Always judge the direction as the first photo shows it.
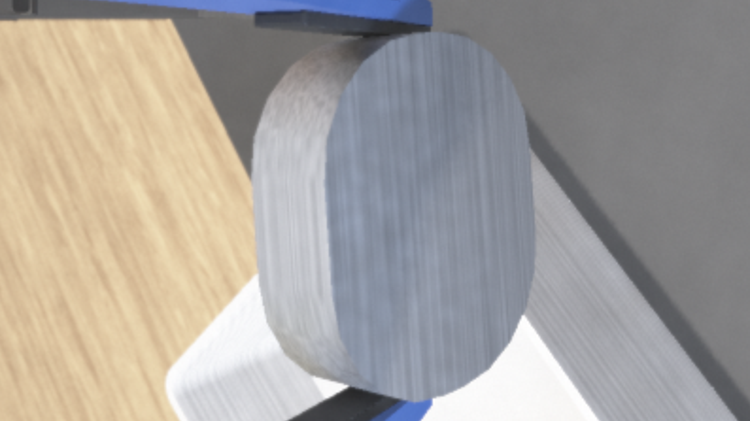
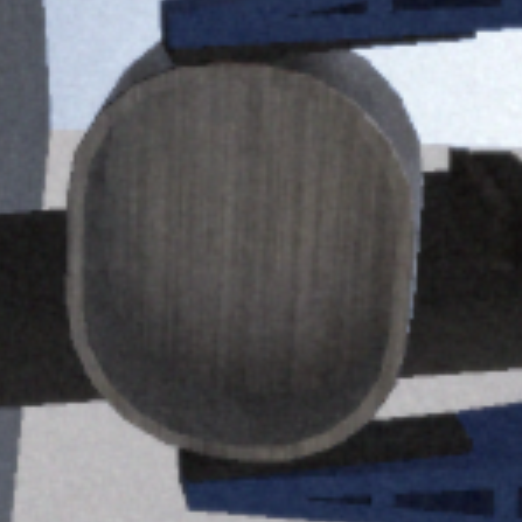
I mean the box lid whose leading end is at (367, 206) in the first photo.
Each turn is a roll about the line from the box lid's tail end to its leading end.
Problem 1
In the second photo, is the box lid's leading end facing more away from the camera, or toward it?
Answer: Toward

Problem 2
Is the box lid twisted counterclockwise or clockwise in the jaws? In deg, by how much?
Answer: 4.0 degrees counterclockwise
